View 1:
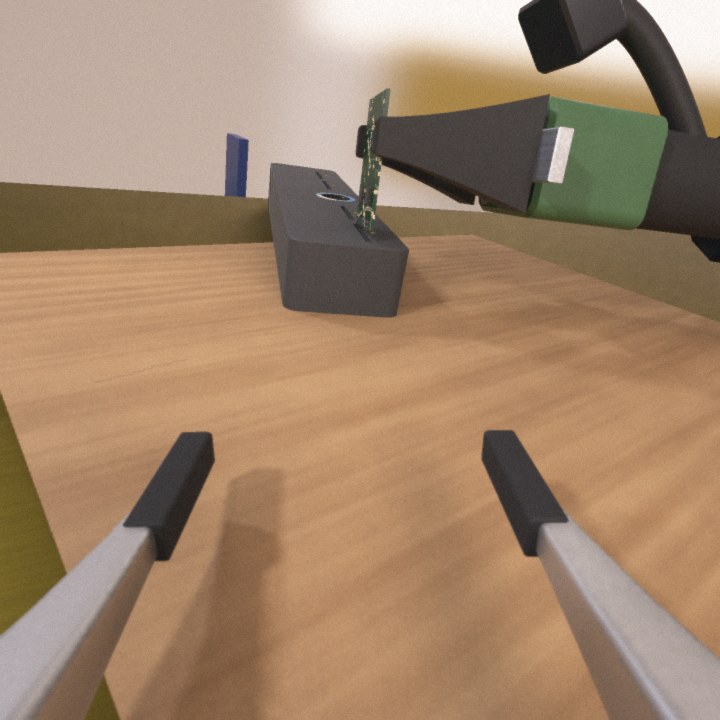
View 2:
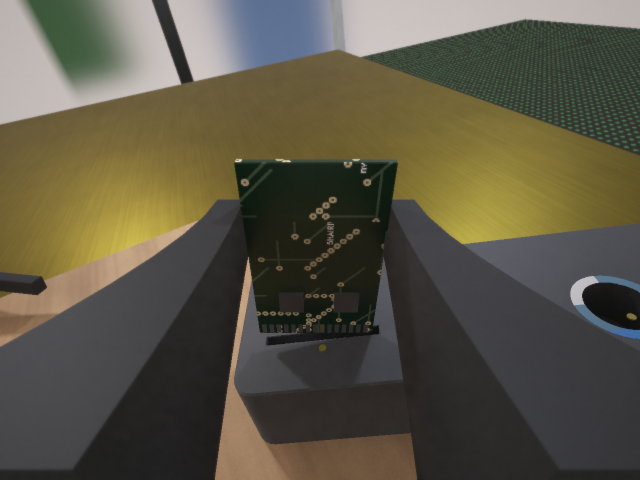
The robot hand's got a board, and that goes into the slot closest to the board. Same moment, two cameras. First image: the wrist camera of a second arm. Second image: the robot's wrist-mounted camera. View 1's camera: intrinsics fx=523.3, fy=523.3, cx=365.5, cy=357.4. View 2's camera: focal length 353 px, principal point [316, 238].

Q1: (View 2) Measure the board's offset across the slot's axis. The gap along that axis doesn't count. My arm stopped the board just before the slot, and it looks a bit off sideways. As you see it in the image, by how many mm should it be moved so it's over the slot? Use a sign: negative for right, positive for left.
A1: -1.5 mm

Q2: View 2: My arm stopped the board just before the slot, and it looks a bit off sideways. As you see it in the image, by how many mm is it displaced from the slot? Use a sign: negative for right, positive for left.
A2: +1.5 mm

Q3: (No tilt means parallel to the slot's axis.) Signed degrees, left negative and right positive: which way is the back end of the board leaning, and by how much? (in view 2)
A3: +8°
